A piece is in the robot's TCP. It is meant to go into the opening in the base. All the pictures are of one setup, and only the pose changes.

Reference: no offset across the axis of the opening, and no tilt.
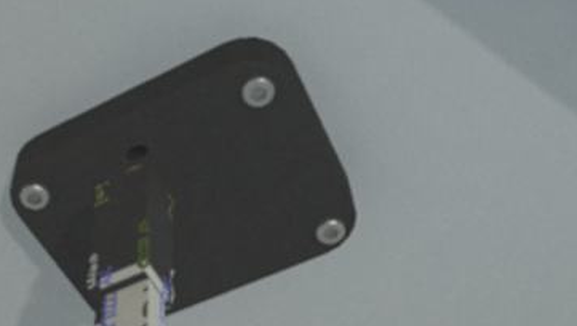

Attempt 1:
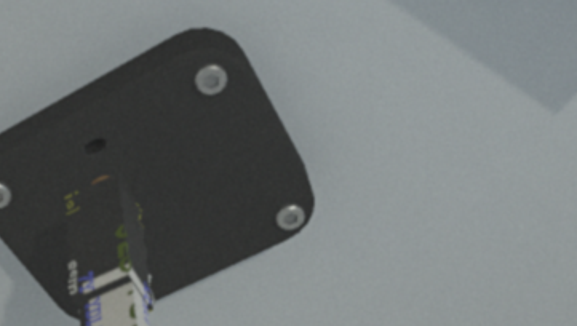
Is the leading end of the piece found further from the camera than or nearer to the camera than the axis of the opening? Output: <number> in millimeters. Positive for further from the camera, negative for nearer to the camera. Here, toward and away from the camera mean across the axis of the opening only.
1.8
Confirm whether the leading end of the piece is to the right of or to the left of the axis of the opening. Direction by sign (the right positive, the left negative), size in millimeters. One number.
1.1
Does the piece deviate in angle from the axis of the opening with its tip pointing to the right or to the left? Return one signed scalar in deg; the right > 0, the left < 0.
-3
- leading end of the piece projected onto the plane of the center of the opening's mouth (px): [101, 156]

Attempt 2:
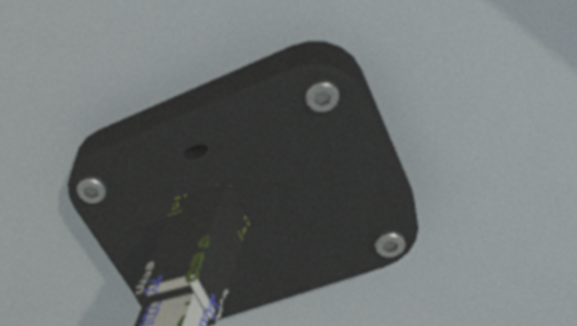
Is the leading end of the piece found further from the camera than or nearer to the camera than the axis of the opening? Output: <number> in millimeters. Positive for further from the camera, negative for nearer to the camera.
2.5
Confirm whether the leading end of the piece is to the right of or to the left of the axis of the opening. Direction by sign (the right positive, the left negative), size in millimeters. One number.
4.6
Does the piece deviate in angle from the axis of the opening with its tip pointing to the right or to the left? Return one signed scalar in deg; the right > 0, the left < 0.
8
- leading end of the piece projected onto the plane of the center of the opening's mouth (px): [222, 169]

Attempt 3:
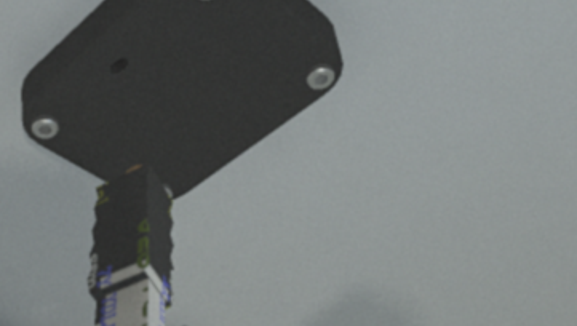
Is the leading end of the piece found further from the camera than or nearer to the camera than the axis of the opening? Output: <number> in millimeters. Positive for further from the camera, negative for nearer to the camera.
-2.3
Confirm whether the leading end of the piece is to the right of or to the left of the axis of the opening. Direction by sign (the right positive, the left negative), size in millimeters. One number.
1.2
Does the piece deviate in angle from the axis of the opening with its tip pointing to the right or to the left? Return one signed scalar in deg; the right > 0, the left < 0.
4
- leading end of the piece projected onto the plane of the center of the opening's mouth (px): [124, 56]

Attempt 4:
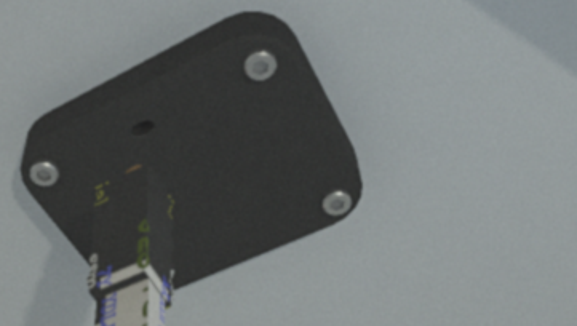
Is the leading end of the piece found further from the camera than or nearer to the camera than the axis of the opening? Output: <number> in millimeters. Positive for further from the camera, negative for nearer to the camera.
1.2
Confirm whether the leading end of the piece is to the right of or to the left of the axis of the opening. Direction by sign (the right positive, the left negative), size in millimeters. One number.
-0.6
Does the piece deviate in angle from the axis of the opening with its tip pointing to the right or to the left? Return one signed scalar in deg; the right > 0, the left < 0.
-1
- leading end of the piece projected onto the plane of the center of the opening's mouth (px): [138, 134]

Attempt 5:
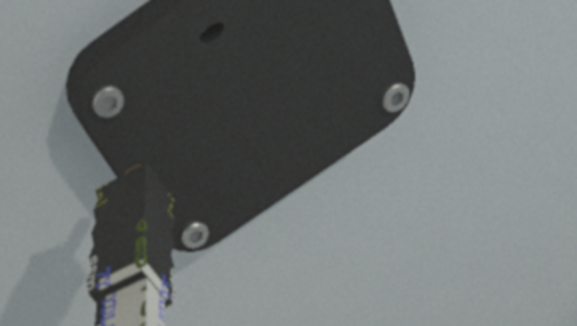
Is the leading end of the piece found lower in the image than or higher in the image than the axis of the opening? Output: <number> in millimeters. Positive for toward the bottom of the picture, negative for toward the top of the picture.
19.3
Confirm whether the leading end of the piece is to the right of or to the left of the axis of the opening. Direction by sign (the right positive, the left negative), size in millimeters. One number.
-13.5
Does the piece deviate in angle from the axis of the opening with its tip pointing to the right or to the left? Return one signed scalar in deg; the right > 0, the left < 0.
19
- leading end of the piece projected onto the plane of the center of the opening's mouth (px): [128, 161]

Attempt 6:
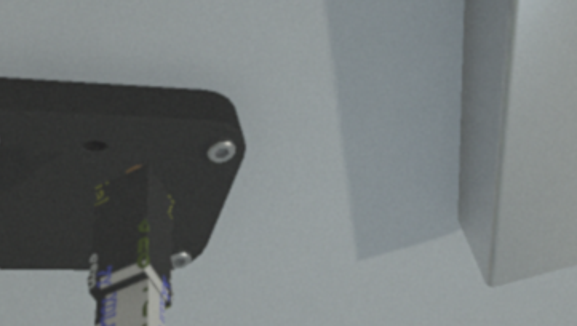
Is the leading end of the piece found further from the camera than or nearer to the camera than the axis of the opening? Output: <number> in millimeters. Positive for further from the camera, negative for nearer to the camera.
-4.6
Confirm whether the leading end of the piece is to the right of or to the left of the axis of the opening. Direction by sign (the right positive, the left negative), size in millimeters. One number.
5.8
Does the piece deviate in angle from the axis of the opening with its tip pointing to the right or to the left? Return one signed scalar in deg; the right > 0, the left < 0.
8
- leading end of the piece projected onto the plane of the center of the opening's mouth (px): [125, 120]

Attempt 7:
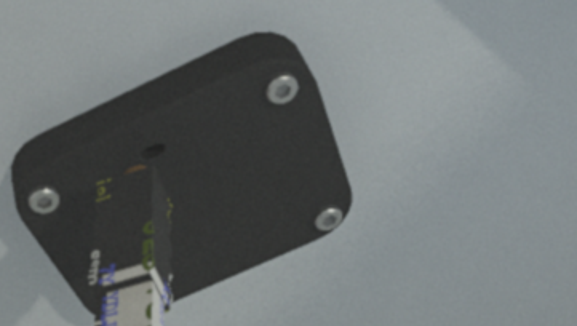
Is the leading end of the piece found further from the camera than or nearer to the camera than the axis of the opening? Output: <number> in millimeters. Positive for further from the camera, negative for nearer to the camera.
1.3
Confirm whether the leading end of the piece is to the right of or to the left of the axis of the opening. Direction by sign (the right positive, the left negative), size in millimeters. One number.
-3.5
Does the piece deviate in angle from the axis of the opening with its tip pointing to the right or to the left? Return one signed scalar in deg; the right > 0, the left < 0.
11
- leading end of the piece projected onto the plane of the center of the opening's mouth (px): [133, 165]
